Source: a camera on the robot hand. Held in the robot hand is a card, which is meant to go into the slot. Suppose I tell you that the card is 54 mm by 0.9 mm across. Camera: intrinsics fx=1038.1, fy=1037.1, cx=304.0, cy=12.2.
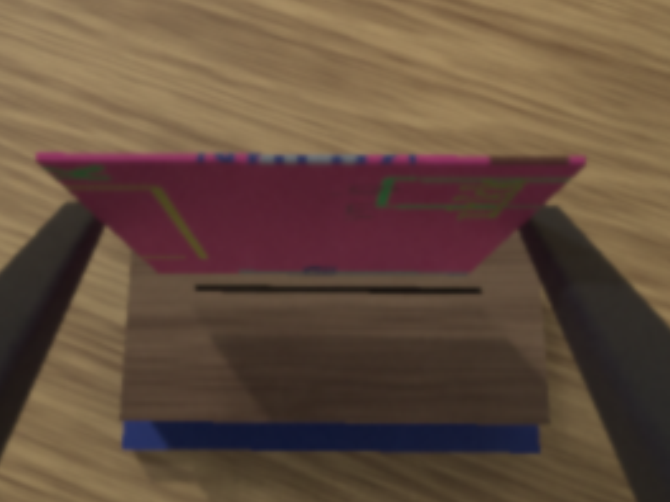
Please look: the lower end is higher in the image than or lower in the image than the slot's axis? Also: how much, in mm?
1 mm higher
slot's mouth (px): (338, 289)
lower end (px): (312, 272)
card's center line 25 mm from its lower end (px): (311, 250)
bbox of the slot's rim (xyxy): [200, 285, 476, 294]
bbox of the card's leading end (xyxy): [166, 268, 459, 275]
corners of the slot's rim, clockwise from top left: (200, 285), (475, 287), (476, 294), (200, 291)
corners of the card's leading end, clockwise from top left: (166, 268), (458, 270), (459, 275), (166, 273)
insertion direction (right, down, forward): [0.00, 0.37, 0.93]
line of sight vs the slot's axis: 6.7 degrees
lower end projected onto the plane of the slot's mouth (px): (312, 283)
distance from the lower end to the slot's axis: 5 mm
